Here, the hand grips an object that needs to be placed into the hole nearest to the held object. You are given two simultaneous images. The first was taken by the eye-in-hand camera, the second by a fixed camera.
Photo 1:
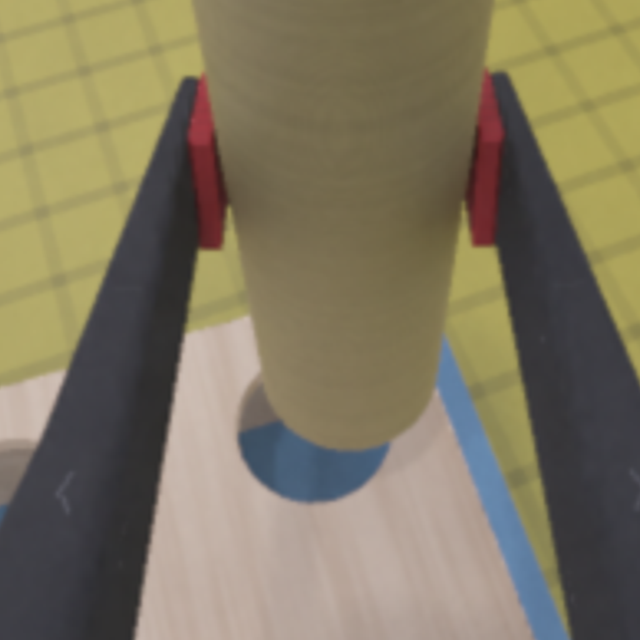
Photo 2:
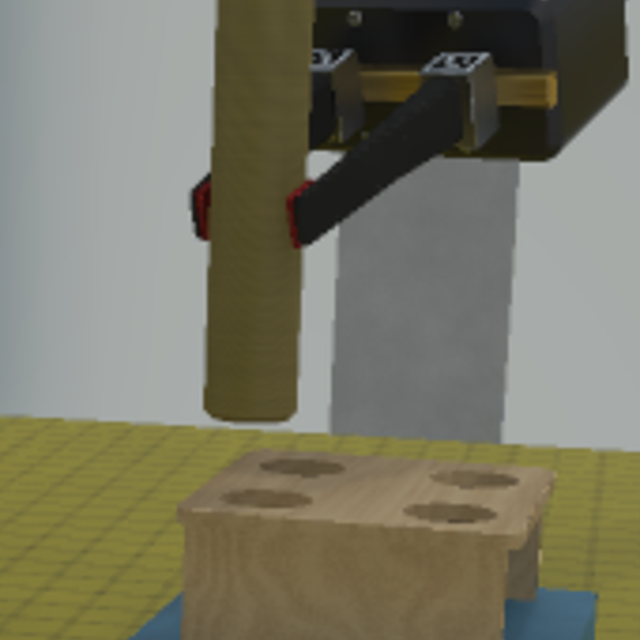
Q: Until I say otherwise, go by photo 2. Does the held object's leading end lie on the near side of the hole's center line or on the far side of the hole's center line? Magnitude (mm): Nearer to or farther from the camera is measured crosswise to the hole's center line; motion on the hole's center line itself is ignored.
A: far side, 3 mm
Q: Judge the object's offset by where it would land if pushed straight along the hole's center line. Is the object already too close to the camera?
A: No
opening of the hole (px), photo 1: [314, 423]
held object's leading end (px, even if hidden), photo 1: [349, 368]
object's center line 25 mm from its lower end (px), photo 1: [348, 295]
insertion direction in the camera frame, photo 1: [0.03, 0.58, 0.81]
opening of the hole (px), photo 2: [265, 498]
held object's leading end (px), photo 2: [249, 417]
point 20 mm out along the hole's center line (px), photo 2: [268, 430]
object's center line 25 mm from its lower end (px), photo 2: [253, 330]
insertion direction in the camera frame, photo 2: [-0.02, 0.97, 0.26]
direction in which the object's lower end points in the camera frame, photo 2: [-0.02, 0.97, 0.26]
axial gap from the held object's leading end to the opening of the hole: 23 mm
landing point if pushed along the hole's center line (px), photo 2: [247, 496]
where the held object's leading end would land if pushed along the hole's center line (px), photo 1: [350, 422]
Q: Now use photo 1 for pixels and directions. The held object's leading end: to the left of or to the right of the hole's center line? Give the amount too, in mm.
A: right, 6 mm
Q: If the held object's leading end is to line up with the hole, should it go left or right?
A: left
